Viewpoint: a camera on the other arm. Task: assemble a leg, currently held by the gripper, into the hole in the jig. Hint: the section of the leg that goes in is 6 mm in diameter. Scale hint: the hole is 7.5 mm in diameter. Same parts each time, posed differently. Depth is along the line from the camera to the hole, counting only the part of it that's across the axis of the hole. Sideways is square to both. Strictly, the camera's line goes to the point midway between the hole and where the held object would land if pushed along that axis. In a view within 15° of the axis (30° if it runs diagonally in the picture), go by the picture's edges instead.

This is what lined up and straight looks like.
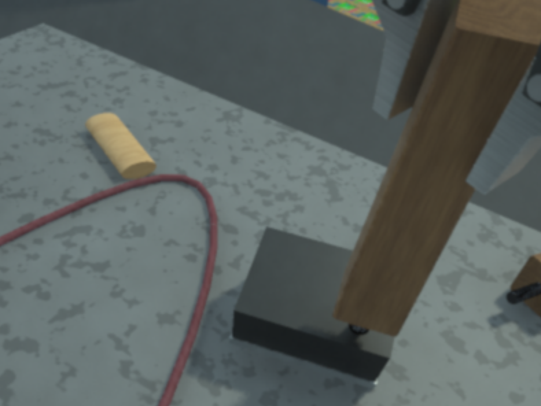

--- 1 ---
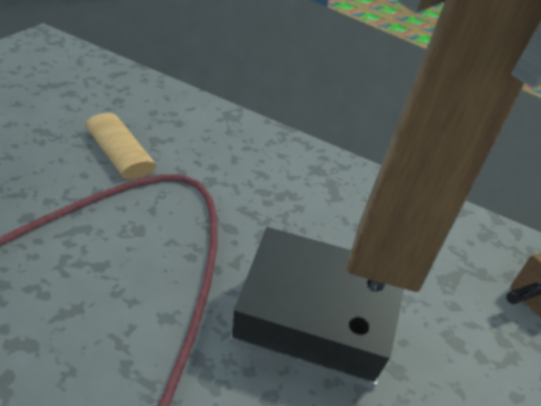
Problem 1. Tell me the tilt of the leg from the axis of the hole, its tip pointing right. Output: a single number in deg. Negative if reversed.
+1

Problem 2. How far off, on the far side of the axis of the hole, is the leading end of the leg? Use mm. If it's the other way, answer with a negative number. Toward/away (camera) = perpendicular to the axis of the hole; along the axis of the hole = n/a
+1
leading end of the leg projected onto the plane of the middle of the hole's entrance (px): (358, 321)
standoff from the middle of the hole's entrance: 24 mm

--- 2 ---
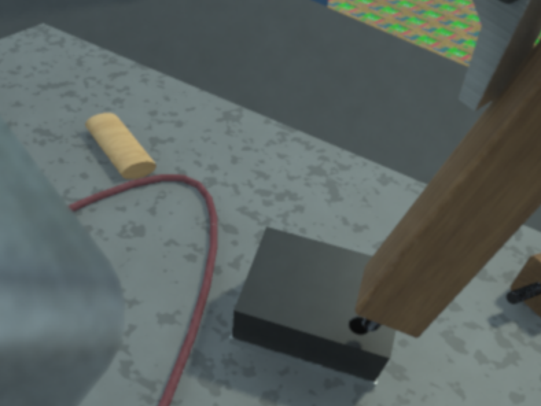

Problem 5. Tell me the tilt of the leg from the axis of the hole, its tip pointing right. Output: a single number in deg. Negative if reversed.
-8

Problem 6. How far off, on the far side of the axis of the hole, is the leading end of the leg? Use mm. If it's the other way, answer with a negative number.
-2
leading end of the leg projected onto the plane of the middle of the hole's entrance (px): (366, 333)
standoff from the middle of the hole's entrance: 7 mm

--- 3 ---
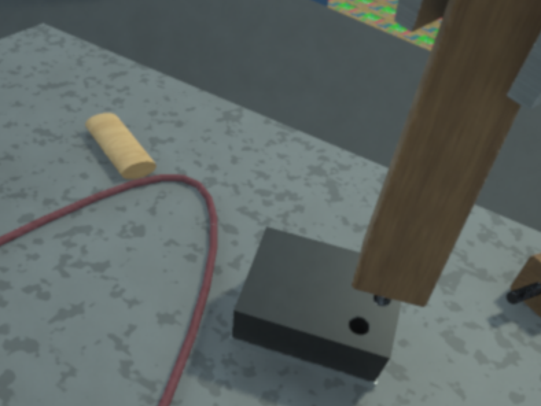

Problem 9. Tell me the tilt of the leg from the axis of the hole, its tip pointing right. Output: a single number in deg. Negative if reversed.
+2

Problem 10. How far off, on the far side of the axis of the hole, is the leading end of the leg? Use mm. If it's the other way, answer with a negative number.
-1
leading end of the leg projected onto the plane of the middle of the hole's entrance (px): (365, 332)
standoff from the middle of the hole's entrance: 23 mm

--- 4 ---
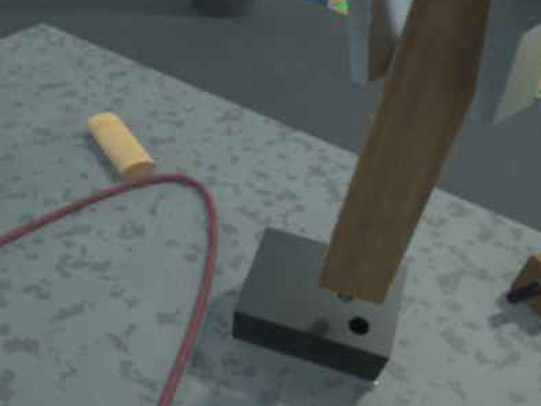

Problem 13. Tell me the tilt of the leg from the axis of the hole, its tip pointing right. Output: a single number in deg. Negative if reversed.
0

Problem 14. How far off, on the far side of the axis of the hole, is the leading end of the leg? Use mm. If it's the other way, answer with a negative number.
+4
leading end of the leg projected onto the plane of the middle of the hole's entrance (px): (340, 308)
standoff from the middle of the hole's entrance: 9 mm

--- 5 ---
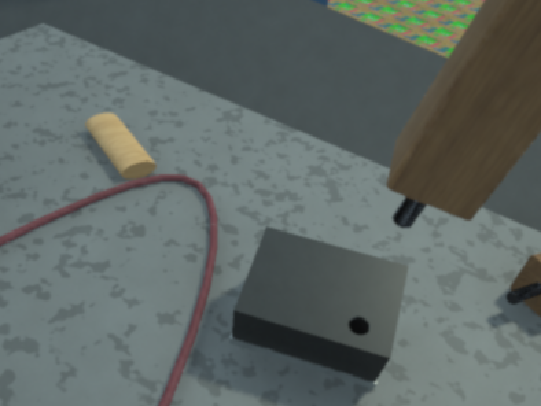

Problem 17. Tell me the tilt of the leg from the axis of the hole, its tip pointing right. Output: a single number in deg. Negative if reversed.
-8
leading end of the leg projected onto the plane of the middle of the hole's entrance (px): (354, 325)
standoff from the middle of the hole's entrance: 59 mm

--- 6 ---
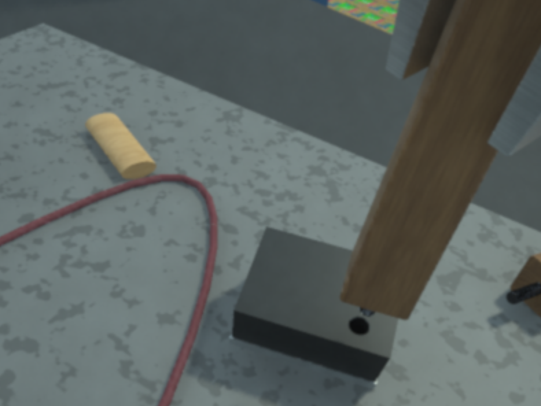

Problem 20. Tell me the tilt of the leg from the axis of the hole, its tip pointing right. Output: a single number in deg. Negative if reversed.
0

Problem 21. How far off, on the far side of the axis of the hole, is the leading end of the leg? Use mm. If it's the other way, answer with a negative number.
0
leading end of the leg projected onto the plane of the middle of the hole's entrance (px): (359, 325)
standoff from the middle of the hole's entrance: 11 mm

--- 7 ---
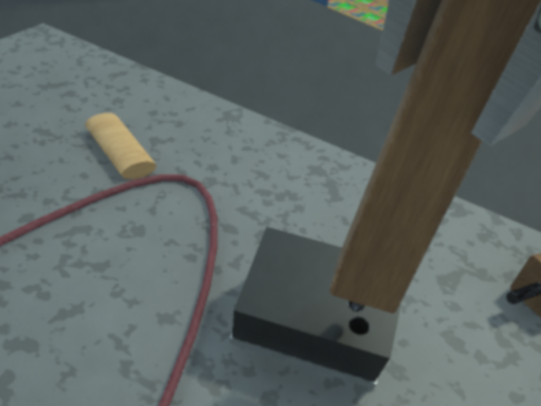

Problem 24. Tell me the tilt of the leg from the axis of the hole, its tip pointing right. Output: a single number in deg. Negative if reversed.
0

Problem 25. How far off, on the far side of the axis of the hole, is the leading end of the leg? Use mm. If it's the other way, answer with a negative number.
+2
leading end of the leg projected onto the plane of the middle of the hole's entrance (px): (351, 316)
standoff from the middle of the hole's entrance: 8 mm
